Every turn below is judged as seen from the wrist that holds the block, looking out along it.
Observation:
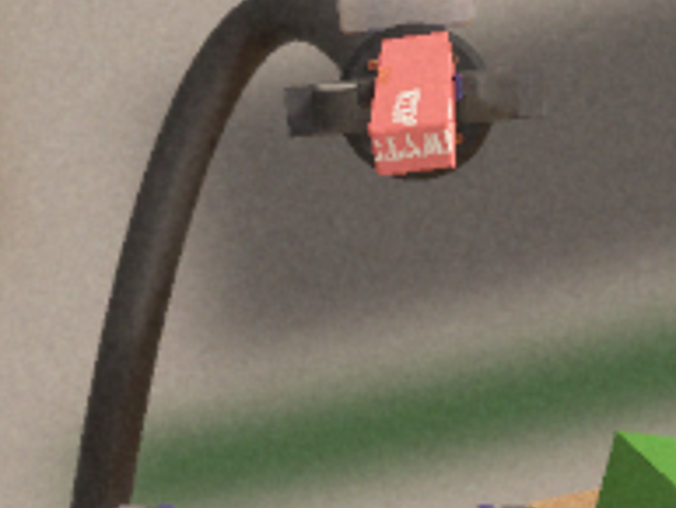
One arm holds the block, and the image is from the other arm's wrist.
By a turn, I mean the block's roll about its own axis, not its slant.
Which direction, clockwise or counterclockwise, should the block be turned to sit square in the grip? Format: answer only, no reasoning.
Counterclockwise
